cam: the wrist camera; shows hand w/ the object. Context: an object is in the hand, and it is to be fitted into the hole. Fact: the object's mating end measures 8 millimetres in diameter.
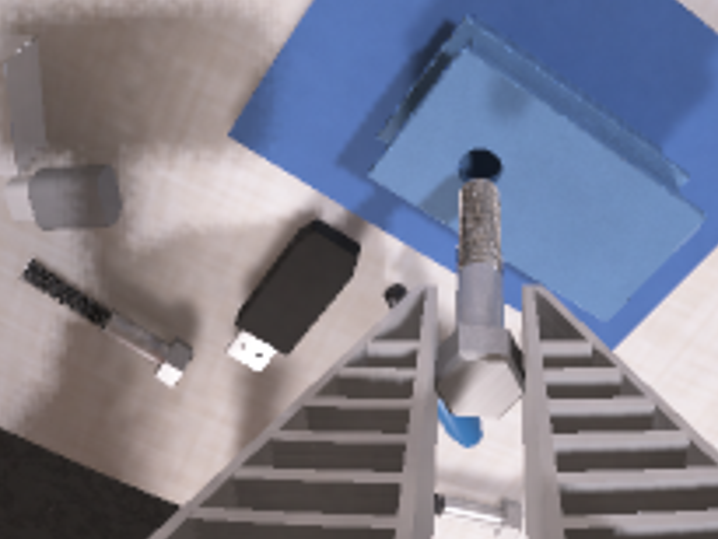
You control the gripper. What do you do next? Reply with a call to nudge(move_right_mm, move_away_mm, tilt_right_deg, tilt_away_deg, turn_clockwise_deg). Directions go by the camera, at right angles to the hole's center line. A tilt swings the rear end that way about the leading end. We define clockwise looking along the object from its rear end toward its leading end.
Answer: nudge(0.1, -0.2, 0, 0, 0)
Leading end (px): [479, 195]
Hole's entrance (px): [479, 168]
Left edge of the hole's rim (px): [457, 168]
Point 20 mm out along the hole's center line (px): [480, 217]
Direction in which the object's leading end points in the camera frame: [0.00, -0.51, 0.86]
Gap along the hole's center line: 10.8 mm
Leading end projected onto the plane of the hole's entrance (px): [479, 169]
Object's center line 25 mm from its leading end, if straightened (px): [479, 265]
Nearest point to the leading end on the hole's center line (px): [480, 194]
